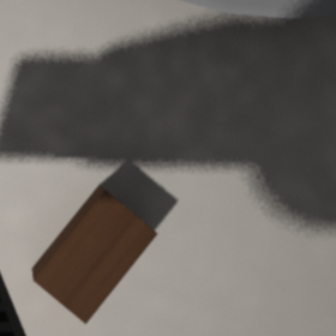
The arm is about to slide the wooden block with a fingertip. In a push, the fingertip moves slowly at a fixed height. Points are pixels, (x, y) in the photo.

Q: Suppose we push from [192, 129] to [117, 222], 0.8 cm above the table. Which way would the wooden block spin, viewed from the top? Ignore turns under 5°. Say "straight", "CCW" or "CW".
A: straight
